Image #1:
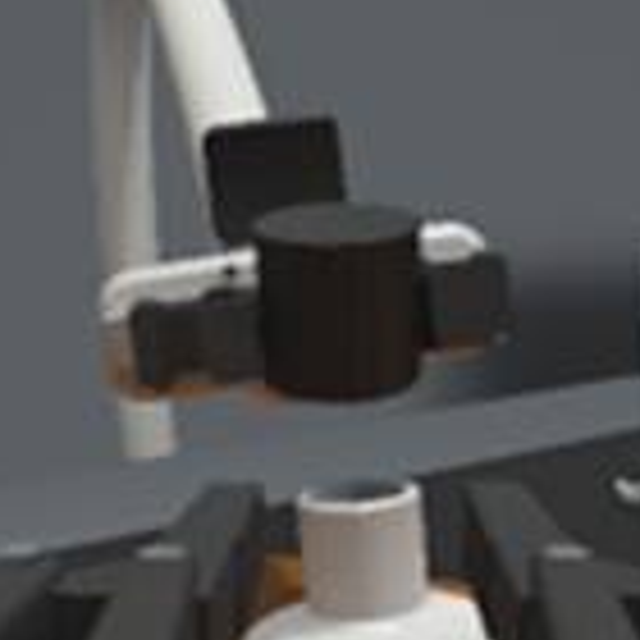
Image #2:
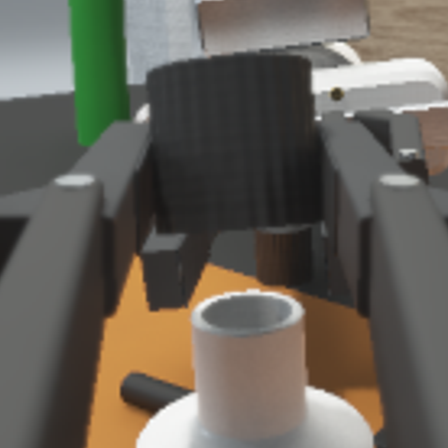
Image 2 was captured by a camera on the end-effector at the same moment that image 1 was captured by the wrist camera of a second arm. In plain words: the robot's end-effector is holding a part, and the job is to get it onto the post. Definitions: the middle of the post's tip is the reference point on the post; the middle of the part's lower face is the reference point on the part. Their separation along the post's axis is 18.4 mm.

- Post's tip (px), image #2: (246, 311)
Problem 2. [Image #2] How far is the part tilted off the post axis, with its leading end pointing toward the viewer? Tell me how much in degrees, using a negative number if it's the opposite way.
16
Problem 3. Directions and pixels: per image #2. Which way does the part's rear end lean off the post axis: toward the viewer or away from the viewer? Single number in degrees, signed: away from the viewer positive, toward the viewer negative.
16
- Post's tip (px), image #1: (357, 492)
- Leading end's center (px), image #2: (241, 228)
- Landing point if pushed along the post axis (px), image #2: (247, 336)
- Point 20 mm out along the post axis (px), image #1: (347, 369)
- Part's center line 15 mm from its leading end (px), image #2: (233, 135)
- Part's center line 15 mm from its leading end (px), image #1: (339, 287)
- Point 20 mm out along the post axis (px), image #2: (240, 201)
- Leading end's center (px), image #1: (341, 372)
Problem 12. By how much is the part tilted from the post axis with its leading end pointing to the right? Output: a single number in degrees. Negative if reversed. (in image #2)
1
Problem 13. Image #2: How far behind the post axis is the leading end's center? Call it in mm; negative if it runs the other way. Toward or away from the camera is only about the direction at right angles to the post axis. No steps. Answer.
-11
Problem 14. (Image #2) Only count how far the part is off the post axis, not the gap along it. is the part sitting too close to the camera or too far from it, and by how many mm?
too close to the camera, 11 mm
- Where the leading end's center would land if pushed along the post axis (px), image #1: (350, 479)
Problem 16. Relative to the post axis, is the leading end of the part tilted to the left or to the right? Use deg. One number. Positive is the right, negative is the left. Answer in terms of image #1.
-3
